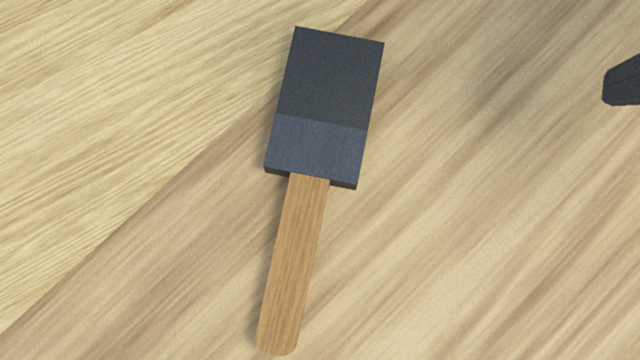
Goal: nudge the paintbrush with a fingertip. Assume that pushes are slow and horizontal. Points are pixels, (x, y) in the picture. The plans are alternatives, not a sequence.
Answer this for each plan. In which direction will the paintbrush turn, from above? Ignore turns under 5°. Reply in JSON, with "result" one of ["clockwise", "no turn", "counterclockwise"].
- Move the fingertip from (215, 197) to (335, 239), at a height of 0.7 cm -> {"result": "counterclockwise"}
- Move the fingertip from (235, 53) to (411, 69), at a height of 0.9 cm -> {"result": "clockwise"}
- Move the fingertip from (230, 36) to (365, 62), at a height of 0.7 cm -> {"result": "clockwise"}
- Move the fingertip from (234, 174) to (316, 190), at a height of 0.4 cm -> {"result": "counterclockwise"}
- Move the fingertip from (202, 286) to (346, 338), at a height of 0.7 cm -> {"result": "counterclockwise"}
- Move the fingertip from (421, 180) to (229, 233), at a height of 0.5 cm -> {"result": "clockwise"}
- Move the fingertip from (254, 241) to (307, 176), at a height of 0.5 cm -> {"result": "counterclockwise"}
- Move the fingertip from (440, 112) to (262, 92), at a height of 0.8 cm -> {"result": "counterclockwise"}
